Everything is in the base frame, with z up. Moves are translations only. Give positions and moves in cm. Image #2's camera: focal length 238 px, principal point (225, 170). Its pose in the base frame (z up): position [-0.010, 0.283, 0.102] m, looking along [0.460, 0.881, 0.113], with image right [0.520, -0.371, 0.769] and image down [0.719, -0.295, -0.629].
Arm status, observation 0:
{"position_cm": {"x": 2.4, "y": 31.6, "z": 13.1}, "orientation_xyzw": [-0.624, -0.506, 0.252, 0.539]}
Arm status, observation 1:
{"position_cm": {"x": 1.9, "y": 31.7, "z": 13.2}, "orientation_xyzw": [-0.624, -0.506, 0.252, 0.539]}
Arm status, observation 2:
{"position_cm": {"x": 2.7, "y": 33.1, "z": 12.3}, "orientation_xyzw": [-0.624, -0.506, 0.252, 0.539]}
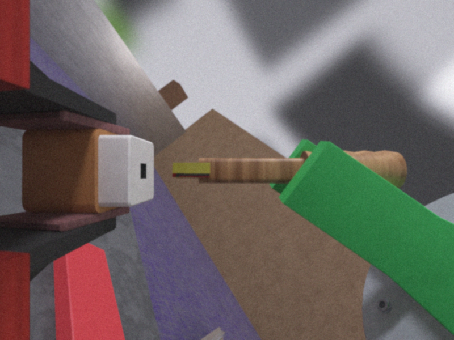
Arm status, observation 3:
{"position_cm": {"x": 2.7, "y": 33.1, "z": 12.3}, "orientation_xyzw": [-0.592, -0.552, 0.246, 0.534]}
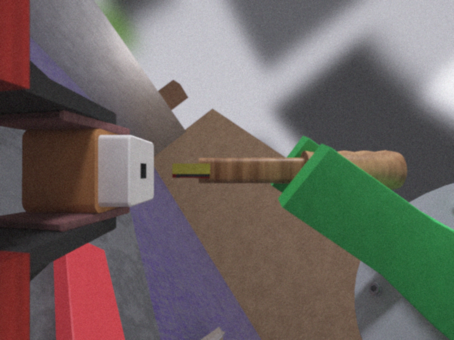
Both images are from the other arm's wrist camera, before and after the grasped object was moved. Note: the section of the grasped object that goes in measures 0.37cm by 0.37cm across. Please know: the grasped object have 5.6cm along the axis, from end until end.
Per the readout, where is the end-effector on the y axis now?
33.1
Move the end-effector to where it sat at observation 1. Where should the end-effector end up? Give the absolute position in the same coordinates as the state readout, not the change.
{"x": 1.9, "y": 31.7, "z": 13.2}
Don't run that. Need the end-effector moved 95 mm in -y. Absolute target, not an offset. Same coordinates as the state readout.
{"x": 2.7, "y": 23.6, "z": 12.3}
